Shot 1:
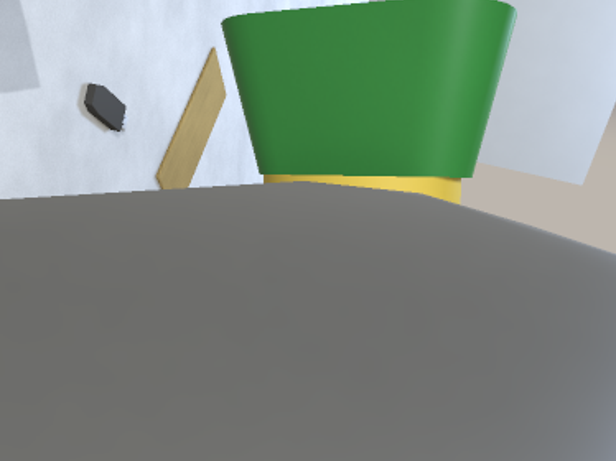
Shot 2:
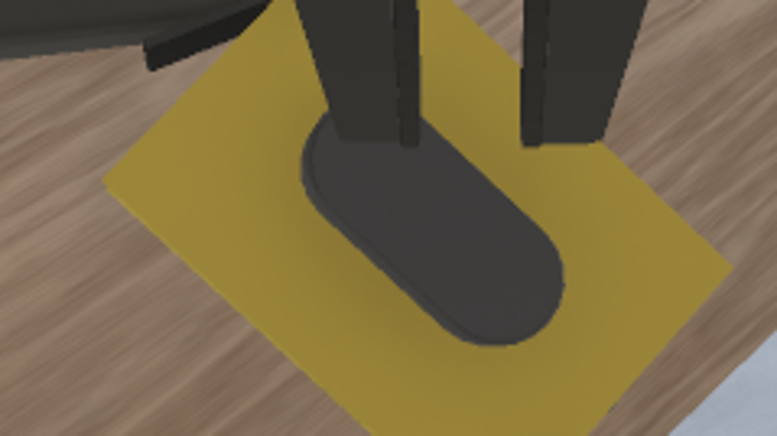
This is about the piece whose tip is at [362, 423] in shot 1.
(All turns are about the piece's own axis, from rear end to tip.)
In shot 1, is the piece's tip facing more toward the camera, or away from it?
Away
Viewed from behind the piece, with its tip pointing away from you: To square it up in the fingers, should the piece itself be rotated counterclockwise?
Yes
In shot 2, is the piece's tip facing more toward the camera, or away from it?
Toward
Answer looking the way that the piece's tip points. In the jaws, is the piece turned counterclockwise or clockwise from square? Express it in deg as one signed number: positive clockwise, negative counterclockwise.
24
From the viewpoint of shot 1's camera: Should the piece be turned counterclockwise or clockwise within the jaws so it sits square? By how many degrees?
Counterclockwise, 24°
